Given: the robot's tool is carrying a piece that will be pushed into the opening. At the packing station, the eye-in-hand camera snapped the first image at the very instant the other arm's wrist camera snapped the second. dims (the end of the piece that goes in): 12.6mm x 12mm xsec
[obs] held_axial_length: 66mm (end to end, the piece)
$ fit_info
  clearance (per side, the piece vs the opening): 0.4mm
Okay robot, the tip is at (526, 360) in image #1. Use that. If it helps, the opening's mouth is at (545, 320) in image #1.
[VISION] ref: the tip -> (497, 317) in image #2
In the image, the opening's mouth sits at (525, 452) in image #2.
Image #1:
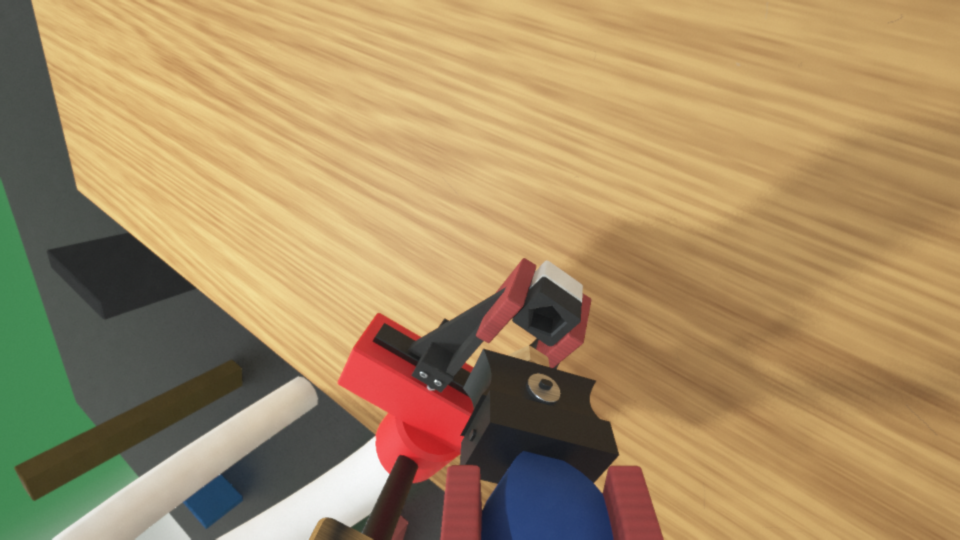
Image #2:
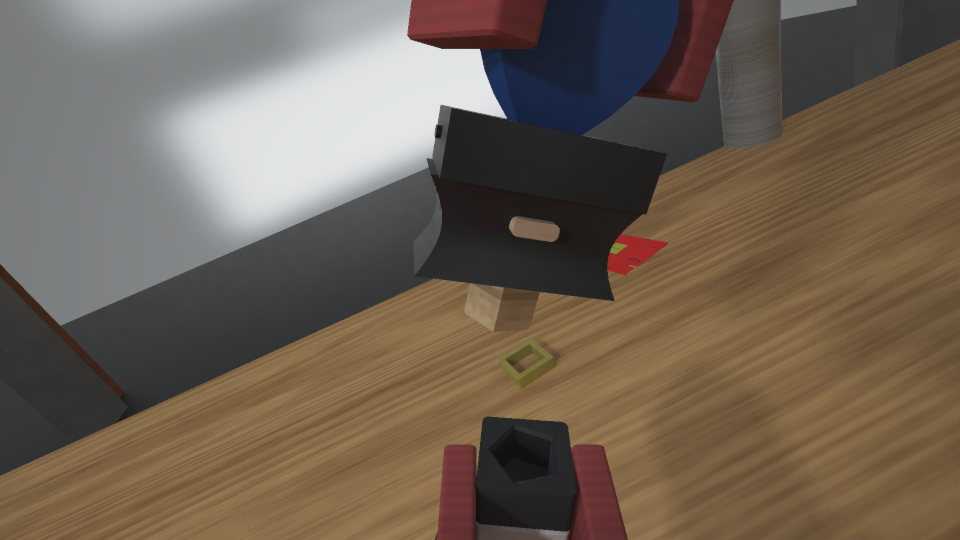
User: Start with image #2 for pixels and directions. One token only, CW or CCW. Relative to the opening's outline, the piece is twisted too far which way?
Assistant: CCW
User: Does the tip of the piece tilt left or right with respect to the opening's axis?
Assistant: Left
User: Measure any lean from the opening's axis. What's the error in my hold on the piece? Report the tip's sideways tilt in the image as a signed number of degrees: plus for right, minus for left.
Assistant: -10°
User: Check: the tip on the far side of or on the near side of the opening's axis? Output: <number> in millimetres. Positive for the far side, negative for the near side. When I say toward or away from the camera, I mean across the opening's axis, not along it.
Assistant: 4.7
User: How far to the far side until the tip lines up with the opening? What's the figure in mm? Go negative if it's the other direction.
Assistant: -4.7
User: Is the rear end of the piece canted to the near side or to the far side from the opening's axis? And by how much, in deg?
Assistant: Far side, 7°
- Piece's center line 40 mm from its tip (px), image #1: (538, 484)
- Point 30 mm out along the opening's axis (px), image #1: (535, 379)
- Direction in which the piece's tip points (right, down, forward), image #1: [0.02, -0.54, 0.84]
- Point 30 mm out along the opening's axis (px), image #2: (535, 334)
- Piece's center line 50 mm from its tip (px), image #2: (567, 25)
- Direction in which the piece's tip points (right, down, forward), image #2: [-0.20, 0.92, 0.34]
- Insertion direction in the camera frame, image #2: [-0.01, 0.90, 0.44]
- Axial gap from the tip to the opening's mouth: 30.2 mm
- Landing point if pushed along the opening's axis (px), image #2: (493, 431)
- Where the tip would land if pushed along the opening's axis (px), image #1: (538, 302)
